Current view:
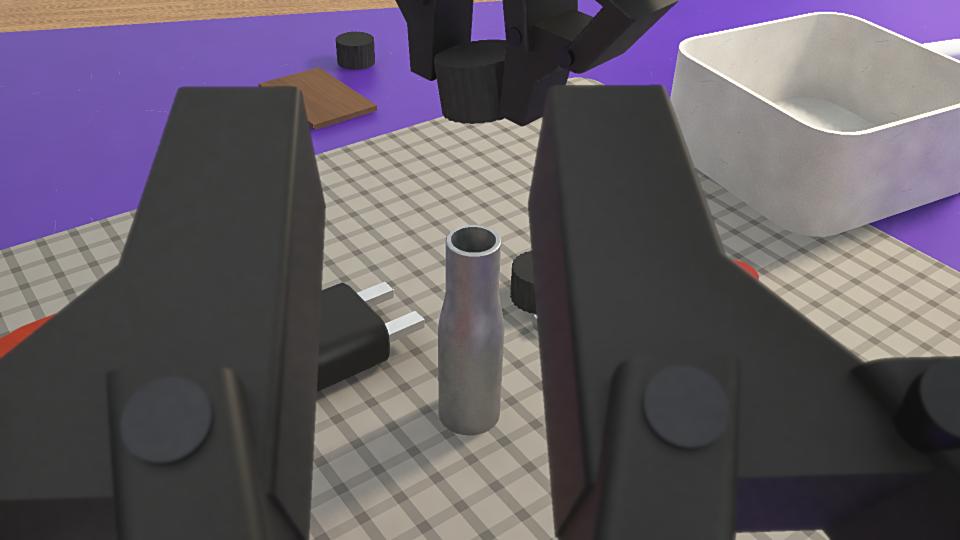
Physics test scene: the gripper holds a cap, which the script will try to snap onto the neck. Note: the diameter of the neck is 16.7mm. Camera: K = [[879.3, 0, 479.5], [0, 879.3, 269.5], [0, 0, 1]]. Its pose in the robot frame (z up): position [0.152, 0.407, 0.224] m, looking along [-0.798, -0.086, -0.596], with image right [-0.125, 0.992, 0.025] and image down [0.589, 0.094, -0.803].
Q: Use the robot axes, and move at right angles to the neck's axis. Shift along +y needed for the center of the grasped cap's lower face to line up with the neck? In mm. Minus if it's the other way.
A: -2
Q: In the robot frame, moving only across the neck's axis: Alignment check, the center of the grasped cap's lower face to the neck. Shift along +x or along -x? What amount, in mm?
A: 2 mm +x
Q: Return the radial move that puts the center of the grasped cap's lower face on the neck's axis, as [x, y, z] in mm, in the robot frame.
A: [1.8, -1.9, 0.0]
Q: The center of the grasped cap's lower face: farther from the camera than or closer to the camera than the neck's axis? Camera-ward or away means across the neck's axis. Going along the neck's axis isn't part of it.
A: Farther
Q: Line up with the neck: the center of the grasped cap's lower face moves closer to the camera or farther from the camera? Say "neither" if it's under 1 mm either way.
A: Closer
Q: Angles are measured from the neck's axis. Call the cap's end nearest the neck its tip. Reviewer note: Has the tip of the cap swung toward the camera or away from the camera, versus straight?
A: The tip has swung 6° toward the camera.
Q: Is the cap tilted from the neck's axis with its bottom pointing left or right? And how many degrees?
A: 9° right
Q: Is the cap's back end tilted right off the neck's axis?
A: No
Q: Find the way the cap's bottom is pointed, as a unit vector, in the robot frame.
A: [0.08, 0.16, -0.98]
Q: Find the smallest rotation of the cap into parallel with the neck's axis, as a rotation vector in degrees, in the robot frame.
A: [-10, 5, 0]
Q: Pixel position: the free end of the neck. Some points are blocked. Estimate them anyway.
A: [473, 239]
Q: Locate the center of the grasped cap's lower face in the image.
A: [484, 107]
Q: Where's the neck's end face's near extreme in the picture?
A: [472, 255]
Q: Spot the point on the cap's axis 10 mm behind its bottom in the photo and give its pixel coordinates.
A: [479, 72]
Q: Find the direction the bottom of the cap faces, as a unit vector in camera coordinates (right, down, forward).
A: [0.13, 0.85, 0.51]
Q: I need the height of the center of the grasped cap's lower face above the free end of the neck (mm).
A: 43
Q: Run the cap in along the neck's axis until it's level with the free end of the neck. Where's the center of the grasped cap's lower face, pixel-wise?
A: [480, 236]
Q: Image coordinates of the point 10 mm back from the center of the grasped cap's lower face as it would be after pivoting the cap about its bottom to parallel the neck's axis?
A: [485, 73]
